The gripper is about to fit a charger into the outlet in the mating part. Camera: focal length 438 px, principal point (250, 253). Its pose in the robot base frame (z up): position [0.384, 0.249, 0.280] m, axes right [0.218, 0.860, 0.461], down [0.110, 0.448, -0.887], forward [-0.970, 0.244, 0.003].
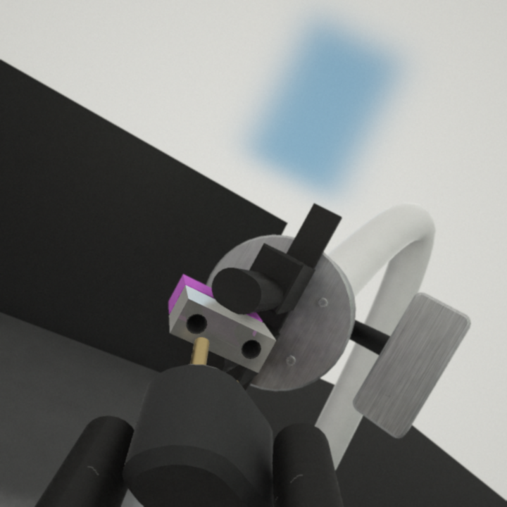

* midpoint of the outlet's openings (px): (224, 336)
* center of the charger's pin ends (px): (217, 362)
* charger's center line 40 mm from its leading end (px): (200, 499)
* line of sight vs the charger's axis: 47°
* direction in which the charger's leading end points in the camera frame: [0.03, -0.54, 0.84]
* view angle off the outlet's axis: 21°
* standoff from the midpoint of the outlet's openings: 3 mm
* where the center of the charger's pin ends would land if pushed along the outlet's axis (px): (216, 358)
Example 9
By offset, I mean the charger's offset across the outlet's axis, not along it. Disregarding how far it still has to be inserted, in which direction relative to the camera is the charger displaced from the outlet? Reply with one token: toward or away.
away
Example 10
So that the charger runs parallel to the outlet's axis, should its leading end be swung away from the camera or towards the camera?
away
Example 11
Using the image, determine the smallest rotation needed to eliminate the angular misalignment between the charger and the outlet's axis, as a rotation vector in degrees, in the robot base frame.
[0, -27, -1]
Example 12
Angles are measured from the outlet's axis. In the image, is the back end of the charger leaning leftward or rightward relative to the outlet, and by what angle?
Leftward, 19°
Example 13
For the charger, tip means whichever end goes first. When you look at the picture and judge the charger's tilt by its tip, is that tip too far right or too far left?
The tip is too far right.
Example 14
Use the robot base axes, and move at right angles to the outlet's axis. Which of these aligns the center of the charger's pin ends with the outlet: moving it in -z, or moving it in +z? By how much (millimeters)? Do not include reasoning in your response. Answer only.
+z, 7 mm
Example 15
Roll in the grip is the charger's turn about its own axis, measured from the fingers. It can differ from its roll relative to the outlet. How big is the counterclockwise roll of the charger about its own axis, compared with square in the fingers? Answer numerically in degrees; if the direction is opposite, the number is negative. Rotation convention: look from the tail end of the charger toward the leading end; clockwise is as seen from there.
27
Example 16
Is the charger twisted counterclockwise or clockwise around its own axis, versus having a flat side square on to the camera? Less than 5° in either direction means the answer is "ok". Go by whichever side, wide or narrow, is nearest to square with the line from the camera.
counterclockwise
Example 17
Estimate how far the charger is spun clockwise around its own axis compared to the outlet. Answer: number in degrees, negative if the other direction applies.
33
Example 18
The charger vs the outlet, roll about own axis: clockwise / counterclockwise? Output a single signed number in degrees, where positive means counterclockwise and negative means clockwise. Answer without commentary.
-33
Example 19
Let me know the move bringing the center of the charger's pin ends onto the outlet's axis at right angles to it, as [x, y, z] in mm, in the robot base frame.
[0.4, -1.0, 7.1]
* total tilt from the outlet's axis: 27°
